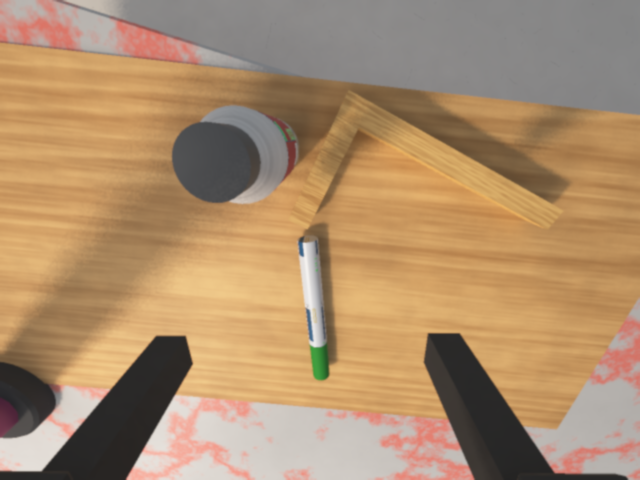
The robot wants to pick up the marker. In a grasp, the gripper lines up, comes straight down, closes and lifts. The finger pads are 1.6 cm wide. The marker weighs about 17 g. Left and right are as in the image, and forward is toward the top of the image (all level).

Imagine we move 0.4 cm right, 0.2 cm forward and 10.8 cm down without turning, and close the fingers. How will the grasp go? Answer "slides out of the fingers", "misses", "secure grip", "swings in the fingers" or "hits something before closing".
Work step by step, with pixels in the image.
Open fingertips: [257, 247] and [383, 245]
Their height above the table: 0.5 cm
Way in: clear.
The fingers overlap it by 1.1 cm from their tips.
Width at the pads: 1.6 cm
Once gripped, the pads press on it head-on.
Weight: about 17 g
Center of mass: [315, 313], 6.4 cm horizontally from the middle of where it's gripped
The pads can hold that.
Answer: secure grip

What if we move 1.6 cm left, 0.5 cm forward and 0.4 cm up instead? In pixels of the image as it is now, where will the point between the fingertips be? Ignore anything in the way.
[266, 344]

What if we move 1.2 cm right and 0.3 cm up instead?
[333, 352]
